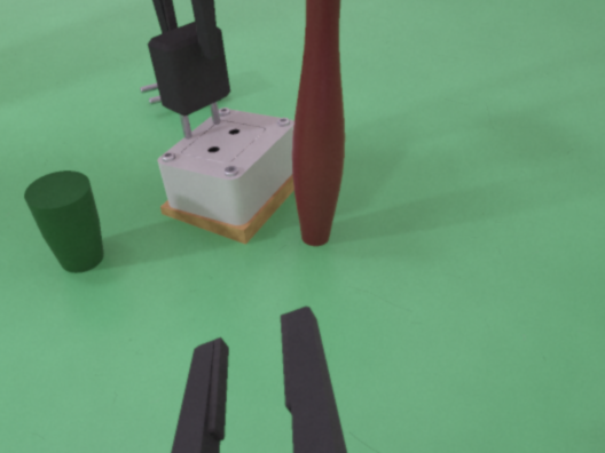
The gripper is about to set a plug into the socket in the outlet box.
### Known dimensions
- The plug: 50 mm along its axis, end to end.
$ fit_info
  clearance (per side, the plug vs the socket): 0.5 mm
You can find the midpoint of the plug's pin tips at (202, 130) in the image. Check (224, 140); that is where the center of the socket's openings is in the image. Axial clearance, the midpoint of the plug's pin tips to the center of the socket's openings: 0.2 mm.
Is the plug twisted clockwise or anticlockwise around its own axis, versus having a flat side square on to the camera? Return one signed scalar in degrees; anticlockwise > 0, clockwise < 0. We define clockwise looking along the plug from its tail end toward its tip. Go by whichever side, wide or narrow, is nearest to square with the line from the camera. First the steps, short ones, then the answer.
Across its tip, its midline runs from (185, 138) to (219, 121)
Square to the camera, that would run from (181, 134) to (224, 126)
So it's rolled about 33° anticlockwise
Answer: 33
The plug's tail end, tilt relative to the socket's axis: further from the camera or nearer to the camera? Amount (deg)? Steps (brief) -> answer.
If it were straight, the plug would be seen about 63° from end-on
It's seen about 63° from end-on
Its tail end leans 63 - 63 = 0°
Answer: 0°
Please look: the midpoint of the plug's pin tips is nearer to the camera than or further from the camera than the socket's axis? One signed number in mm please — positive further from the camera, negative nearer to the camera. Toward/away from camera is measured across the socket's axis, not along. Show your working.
Tip at (202, 130), socket at (224, 140)
Gap along the axis ≈ 0.2 mm
Pushed straight in, it lands at (202, 130)
Its miss has a component of 13.7 px further from the camera
Scale that way ≈ 0.92 px/mm
Offset = 13.7 / 0.92 = 14.9 mm
Answer: 14.9
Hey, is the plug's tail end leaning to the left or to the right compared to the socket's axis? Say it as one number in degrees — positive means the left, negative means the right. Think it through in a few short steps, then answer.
Tip at (202, 130)
50 mm back along its center line: (183, 33)
If it were straight, that would be at (183, 33)
The difference has a component of 0.0 px to the right
At about 2.15 px/mm, that's 0.0 / 2.15 = 0.0 mm
Its tail end leans asin(0.0 / 50) = 0° that way
Answer: 0
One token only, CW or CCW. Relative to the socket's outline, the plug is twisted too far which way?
CW
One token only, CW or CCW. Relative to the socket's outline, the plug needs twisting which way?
CCW
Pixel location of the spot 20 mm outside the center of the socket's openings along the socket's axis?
(217, 103)
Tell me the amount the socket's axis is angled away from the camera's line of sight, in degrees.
62°
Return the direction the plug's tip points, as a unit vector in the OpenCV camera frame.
[0.12, 0.75, 0.65]
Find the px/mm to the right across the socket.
2.0
